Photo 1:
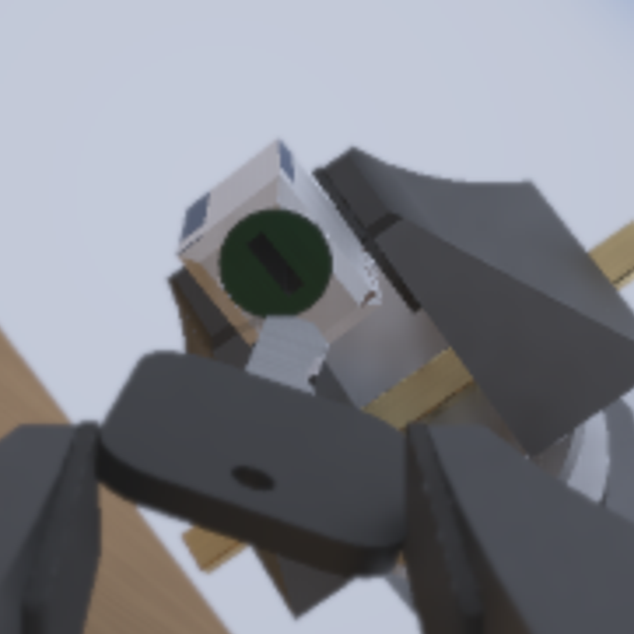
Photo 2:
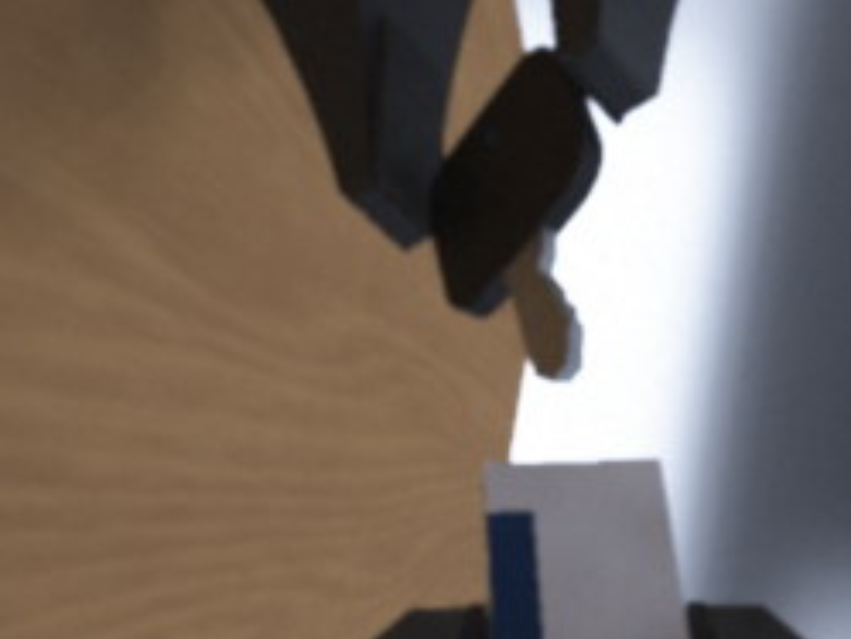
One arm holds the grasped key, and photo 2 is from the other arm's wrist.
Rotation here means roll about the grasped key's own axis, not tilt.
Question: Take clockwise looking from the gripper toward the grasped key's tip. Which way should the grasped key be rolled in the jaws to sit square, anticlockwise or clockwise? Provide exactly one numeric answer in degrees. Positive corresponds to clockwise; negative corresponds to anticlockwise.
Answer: -17
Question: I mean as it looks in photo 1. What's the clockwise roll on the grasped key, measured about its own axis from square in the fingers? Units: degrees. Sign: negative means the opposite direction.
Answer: 17
